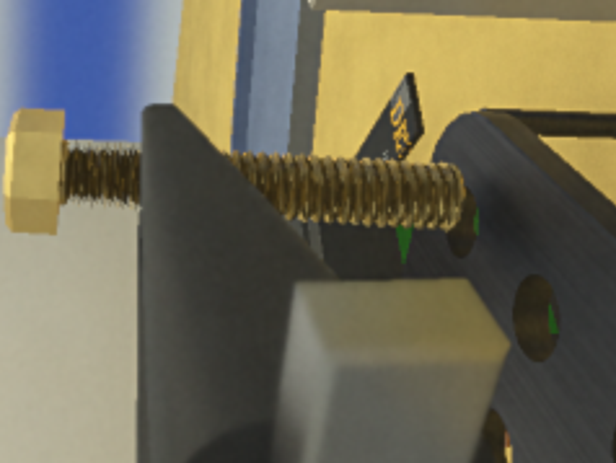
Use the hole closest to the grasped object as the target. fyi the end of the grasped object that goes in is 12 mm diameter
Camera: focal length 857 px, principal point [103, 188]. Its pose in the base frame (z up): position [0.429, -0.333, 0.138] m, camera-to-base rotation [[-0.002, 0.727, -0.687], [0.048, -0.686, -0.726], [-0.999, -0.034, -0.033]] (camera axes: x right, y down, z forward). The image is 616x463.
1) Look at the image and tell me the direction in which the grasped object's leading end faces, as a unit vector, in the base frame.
[0.02, -0.02, -1.00]
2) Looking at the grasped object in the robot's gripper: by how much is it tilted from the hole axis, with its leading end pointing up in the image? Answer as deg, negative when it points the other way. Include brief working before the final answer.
Leading end at [451, 197]
50 mm back along its center line: [166, 179]
If it were straight, that would be at [165, 187]
The difference has a component of 8.2 px up in the image
At about 5.79 px/mm, that's 8.2 / 5.79 = 1.4 mm
Its back end leans asin(1.4 / 50) = 2° that way, so its leading end points down in the image
Answer: -2
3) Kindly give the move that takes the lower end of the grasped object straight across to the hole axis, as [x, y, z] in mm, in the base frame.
[-1.9, -8.4, 0.0]
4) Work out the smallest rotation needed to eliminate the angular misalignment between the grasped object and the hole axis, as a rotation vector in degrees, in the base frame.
[1, 1, 0]
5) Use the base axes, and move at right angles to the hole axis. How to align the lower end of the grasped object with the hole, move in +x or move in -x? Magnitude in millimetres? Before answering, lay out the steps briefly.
Move down in the image ≈ 4.3 mm, along [0.73, -0.68, 0.00]
Move away from the camera ≈ 7.4 mm, along [-0.68, -0.73, 0.00]
x: 4.3 × 0.73 + 7.4 × -0.68 = -1.9 mm
Answer: -x, 1.9 mm
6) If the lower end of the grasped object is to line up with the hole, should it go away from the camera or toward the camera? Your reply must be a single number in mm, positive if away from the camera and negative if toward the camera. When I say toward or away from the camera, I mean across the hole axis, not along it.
7.4
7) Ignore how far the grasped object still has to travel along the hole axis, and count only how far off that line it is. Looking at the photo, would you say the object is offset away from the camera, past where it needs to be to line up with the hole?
No
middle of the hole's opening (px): [460, 221]
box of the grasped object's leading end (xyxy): [437, 164, 466, 229]
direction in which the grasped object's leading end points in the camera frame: [1.00, 0.06, 0.03]
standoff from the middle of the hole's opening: 5.2 mm
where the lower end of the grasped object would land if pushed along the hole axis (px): [480, 198]
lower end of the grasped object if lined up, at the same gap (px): [432, 220]
